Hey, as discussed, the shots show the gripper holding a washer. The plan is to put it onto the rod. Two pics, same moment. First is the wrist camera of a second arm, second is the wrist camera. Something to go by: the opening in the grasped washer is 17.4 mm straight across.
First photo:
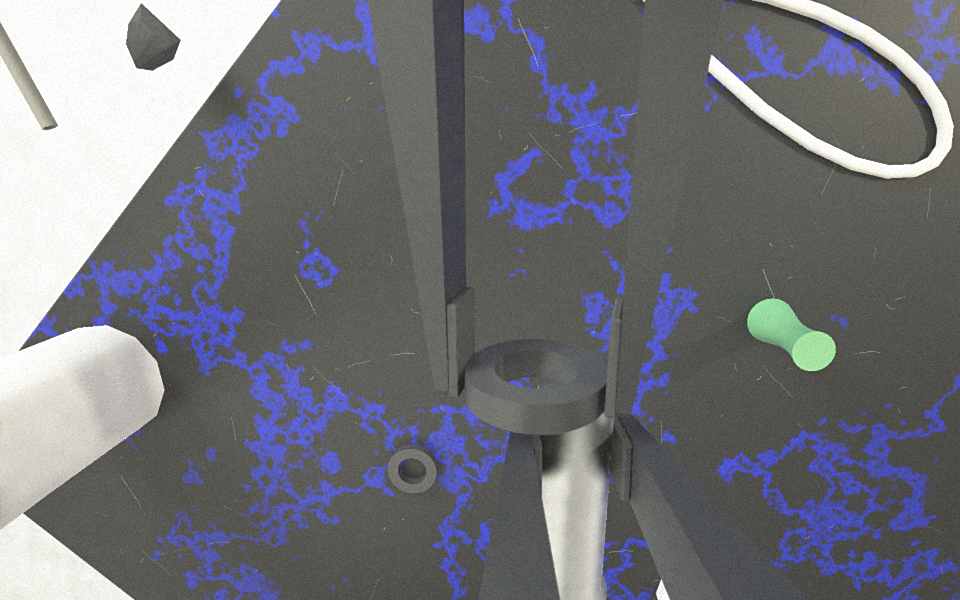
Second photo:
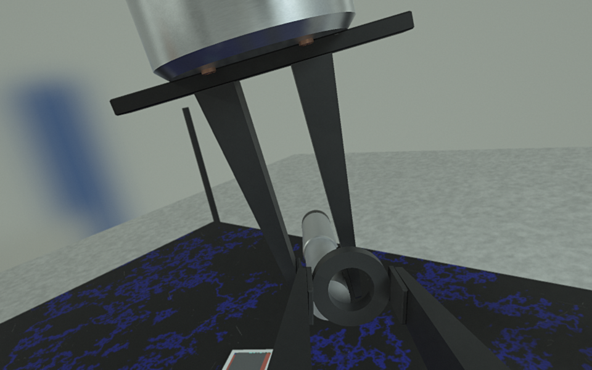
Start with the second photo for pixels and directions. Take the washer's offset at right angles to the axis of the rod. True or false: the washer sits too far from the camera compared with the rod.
False
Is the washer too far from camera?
No
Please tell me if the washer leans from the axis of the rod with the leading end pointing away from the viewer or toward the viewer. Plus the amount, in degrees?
0 degrees
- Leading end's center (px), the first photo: (535, 396)
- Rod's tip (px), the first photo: (576, 384)
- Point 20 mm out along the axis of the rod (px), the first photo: (580, 299)
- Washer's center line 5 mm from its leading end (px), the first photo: (536, 375)
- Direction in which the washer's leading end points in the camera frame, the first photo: [0.01, 0.93, 0.36]
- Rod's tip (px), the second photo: (329, 300)
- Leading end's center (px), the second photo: (348, 282)
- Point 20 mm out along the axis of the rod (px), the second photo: (333, 327)
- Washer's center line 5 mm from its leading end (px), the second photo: (350, 287)
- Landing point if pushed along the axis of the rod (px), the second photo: (348, 282)
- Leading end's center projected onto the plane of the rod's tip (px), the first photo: (535, 397)
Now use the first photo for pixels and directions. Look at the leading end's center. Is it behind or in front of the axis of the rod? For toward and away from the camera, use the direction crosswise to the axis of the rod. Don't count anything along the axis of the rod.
In front
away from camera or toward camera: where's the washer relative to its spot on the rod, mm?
toward camera, 6.5 mm
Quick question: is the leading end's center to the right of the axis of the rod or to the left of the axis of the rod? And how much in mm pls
8.7 mm left
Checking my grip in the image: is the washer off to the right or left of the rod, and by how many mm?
Left, 8.7 mm
